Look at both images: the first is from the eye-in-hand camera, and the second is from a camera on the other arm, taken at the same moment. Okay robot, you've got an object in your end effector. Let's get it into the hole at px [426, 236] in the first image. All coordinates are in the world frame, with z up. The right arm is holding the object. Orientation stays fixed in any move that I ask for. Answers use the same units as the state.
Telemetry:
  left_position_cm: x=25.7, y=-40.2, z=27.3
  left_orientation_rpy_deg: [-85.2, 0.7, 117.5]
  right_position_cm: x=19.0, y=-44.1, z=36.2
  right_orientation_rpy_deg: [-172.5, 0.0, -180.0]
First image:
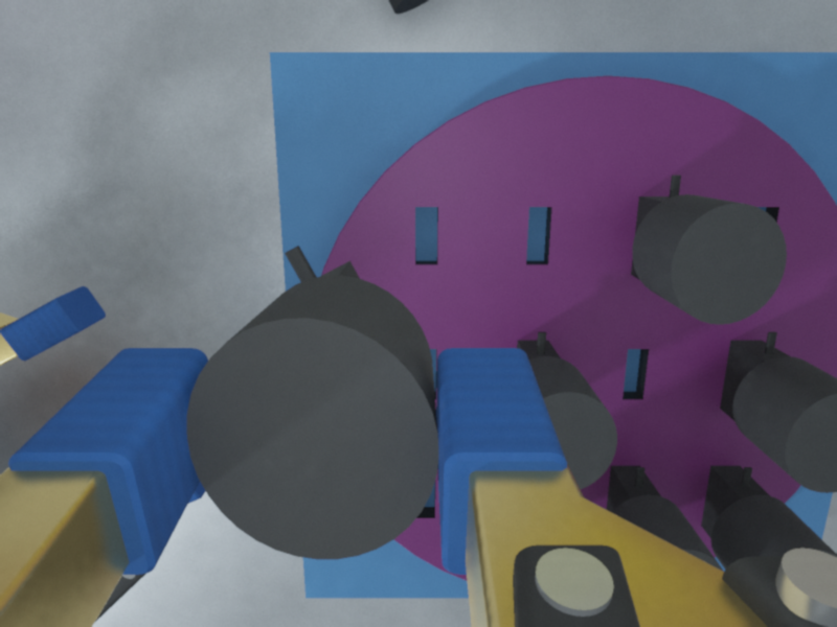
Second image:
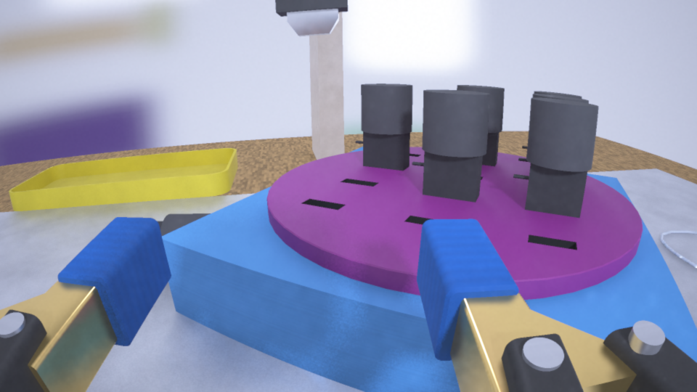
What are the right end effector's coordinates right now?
x=19.0, y=-44.1, z=36.2

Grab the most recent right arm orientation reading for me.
[-172.5, 0.0, -180.0]
